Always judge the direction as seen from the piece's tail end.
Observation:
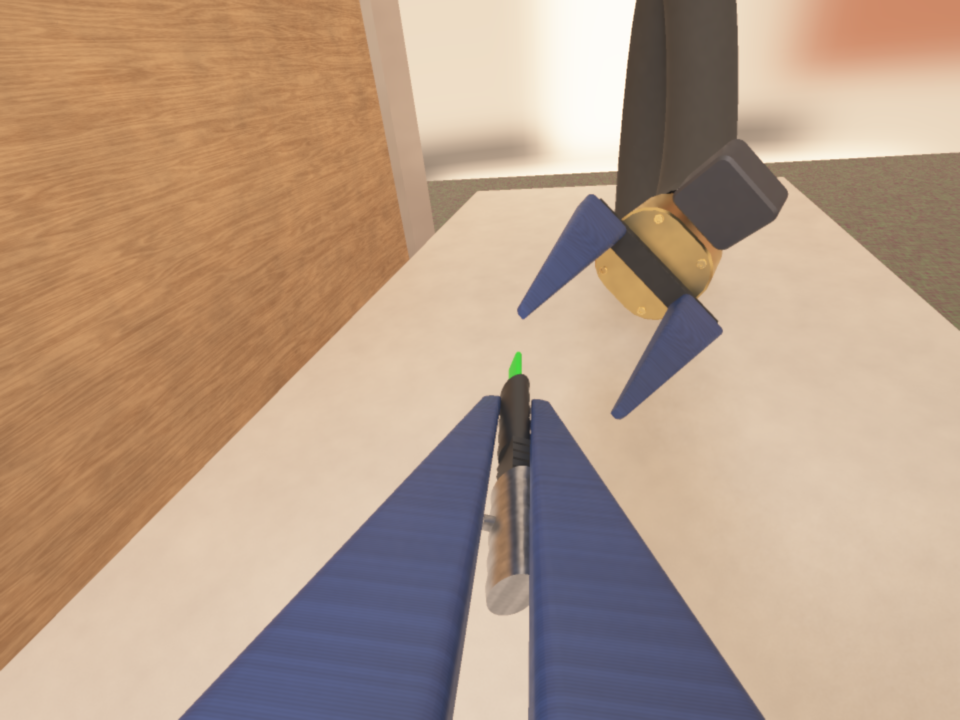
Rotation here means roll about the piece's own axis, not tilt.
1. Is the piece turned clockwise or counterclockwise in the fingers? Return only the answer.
clockwise
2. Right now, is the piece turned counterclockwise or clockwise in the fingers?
clockwise
